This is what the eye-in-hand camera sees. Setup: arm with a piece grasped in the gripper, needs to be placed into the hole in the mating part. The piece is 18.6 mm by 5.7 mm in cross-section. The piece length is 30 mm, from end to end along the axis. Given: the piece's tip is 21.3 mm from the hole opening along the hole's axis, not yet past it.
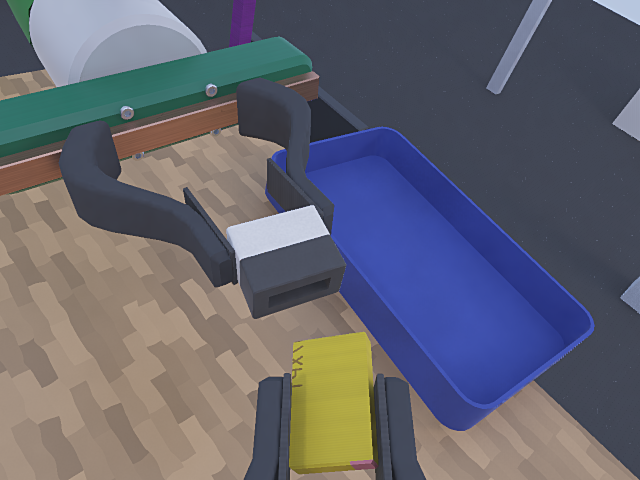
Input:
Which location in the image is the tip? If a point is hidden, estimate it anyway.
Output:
(331, 340)
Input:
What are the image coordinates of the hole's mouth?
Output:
(299, 292)
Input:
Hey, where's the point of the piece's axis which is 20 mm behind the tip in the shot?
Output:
(333, 421)
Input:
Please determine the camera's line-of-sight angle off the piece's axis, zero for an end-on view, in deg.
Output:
63
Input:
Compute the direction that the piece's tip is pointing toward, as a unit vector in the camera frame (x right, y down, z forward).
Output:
[0.00, -0.78, 0.62]
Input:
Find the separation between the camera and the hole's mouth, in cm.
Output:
14.4 cm
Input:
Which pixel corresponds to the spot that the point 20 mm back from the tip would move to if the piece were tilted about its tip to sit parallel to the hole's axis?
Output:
(368, 415)
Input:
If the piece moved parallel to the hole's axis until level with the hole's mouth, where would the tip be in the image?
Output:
(299, 273)
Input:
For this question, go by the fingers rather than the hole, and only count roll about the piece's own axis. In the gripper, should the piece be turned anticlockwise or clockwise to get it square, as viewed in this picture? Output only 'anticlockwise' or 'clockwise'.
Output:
clockwise
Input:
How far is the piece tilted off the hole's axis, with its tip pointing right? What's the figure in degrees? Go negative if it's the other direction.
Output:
+23
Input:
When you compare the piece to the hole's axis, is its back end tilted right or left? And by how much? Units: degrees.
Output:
23 degrees left
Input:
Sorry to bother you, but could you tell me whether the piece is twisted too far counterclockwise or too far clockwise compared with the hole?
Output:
Counterclockwise
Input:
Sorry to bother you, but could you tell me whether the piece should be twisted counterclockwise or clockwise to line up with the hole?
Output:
Clockwise
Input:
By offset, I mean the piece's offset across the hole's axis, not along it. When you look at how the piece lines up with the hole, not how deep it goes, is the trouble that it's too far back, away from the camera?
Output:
No
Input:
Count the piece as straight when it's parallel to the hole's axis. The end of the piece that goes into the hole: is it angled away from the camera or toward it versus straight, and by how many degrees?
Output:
Away from the camera, 9°
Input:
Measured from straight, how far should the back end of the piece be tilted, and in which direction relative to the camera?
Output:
9°, away from the camera
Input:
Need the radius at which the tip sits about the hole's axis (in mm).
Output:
10.9
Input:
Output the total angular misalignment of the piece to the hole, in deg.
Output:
24
